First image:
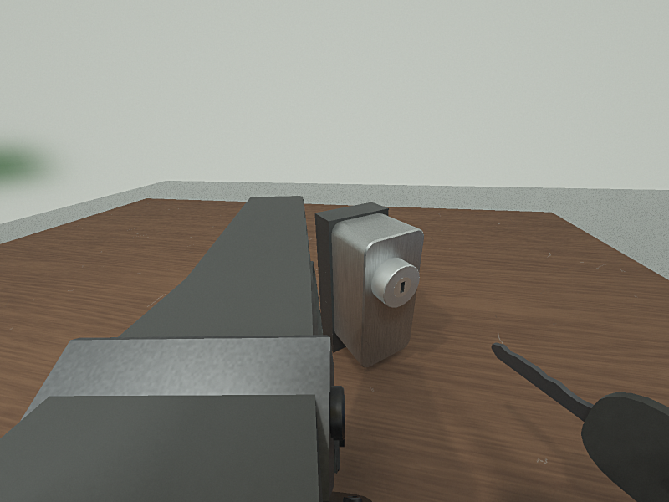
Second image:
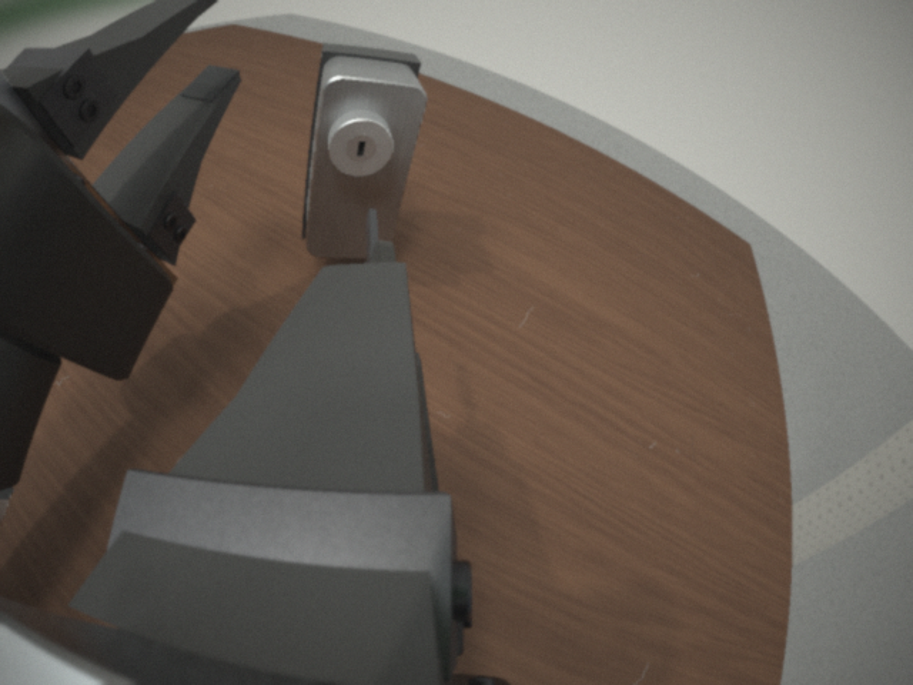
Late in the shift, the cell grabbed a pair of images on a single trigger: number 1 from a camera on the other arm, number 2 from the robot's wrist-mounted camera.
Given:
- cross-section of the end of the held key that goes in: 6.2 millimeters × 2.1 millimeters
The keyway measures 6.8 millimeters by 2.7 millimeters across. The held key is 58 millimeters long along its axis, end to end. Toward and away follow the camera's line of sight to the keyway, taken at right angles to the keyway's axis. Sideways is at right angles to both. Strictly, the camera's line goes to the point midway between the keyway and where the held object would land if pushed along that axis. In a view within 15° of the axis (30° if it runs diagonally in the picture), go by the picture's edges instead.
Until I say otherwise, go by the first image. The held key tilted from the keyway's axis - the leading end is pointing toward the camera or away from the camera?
away

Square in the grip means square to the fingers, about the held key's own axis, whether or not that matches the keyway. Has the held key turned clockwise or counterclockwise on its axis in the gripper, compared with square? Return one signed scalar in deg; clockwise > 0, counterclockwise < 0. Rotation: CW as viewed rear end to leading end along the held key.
21

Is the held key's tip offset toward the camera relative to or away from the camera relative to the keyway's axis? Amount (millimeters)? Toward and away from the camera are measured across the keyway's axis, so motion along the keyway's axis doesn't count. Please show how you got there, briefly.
The first image: leading end at [493, 345], keyway at [402, 287]
The second image: leading end at [371, 211], keyway at [361, 148]
Let g be the gap along the axis, d the offset away from the first image's camera, and s the offset downward in the first image
s ≈ -1.6 mm
In the first image it looks 39.5 mm out along the axis: 0.81 g + 0.58 d = 39.5
In the second image it looks 0.0 mm across the axis (right is positive): 0.52 d - 0.86 s = 0.0
Solving: g = 50.7 mm, d = -2.6 mm
Answer: toward, 2.6 mm

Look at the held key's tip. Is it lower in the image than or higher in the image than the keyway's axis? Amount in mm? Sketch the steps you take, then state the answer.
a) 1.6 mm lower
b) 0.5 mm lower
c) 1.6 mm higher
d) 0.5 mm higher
Leading end at [493, 345], keyway at [402, 287]
Gap along the axis ≈ 50.4 mm
Pushed straight in, it lands at [401, 283]
Its miss has a component of 2.9 px up in the image
Scale that way ≈ 1.86 px/mm
Offset = 2.9 / 1.86 = 1.6 mm
Answer: c

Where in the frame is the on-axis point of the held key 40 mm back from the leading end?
[639, 447]

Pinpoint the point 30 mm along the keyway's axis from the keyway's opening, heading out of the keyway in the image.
[449, 319]

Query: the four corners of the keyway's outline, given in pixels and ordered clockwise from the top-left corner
[401, 282], [404, 281], [403, 291], [400, 293]

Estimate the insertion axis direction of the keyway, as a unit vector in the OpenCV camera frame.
[-0.49, -0.37, 0.79]

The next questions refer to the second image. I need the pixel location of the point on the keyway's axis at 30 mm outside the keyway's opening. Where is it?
[367, 186]

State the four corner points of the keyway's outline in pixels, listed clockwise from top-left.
[359, 140], [365, 141], [363, 156], [356, 156]

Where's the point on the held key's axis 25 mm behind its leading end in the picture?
[373, 259]

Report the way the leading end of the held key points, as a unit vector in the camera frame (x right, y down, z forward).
[-0.16, -0.73, 0.67]

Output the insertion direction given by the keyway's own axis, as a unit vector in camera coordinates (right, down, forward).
[-0.24, -0.76, 0.60]

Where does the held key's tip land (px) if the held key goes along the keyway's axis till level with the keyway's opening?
[360, 142]

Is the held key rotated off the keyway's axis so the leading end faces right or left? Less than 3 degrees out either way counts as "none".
right
